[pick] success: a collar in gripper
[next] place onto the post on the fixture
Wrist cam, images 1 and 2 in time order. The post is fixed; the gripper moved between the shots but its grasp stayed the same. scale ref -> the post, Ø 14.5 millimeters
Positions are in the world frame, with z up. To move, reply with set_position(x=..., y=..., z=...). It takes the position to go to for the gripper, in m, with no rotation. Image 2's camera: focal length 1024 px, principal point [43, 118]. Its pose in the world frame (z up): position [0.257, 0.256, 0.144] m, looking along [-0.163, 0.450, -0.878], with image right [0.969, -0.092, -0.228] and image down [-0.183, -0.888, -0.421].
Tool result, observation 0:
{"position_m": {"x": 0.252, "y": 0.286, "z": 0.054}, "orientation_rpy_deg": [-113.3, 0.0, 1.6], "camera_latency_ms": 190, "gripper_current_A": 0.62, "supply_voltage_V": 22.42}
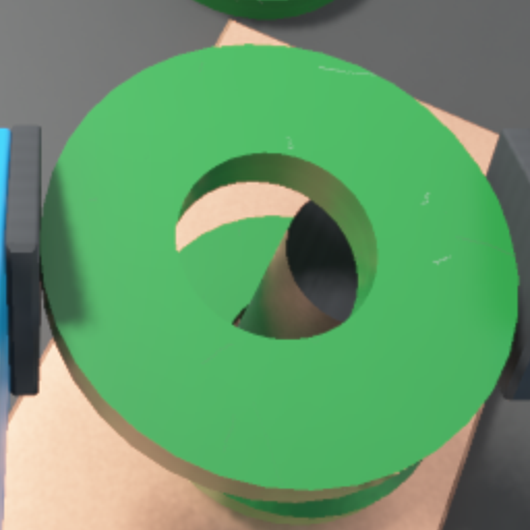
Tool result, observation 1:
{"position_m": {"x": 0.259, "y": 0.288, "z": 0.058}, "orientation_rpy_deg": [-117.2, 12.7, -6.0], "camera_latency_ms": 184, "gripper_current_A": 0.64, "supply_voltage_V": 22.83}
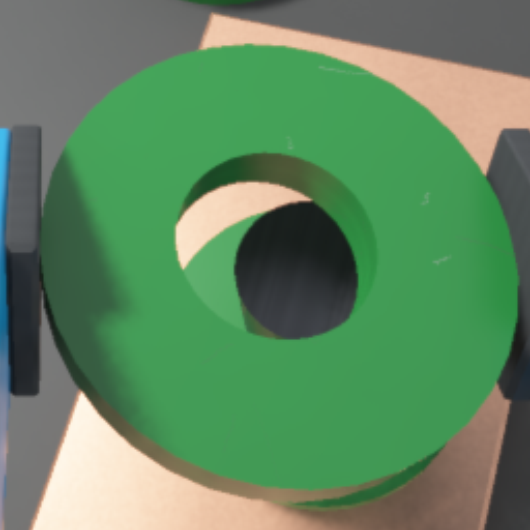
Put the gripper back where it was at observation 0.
set_position(x=0.252, y=0.286, z=0.054)
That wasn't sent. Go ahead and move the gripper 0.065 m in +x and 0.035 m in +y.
set_position(x=0.324, y=0.323, z=0.058)
